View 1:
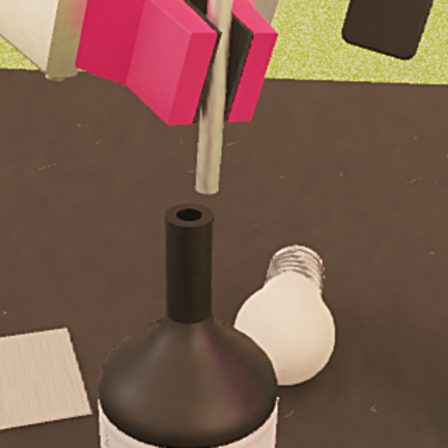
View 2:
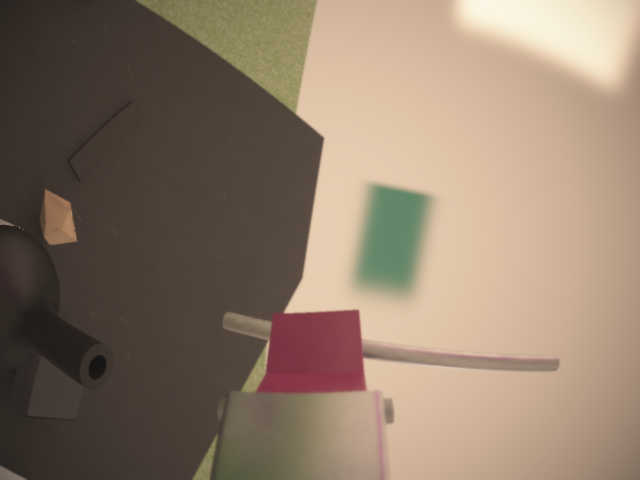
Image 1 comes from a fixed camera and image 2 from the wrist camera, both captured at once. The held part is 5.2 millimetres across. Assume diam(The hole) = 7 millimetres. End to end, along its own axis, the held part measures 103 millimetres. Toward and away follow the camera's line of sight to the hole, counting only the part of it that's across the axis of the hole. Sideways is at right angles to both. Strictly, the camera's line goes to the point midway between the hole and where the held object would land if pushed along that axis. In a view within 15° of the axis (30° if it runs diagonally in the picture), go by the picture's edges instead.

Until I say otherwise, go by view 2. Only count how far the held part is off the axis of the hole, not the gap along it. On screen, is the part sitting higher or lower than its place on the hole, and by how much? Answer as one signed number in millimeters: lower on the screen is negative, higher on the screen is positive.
+26 mm

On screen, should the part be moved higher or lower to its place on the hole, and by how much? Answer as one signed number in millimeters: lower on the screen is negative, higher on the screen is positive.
-26 mm

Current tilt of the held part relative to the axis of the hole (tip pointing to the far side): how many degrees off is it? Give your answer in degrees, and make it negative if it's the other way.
+4

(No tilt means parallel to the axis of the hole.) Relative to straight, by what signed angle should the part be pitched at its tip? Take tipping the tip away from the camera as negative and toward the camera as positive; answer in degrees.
+4°

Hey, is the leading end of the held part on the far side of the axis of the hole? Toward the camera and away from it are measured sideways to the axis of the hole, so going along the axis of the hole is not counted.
yes

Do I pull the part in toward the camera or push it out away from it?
Pull it in toward the camera, 19 mm.
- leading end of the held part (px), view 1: (206, 189)
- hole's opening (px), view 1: (189, 214)
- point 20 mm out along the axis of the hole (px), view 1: (189, 146)
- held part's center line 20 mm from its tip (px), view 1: (212, 105)
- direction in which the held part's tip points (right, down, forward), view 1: [-0.07, 0.86, 0.50]
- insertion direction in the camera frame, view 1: [-0.02, 0.85, 0.53]
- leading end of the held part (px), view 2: (226, 320)
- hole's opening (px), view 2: (97, 367)
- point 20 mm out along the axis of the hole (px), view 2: (158, 399)
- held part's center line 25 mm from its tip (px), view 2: (309, 339)
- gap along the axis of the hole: 24 mm
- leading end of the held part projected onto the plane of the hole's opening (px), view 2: (160, 299)
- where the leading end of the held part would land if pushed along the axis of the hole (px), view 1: (205, 277)
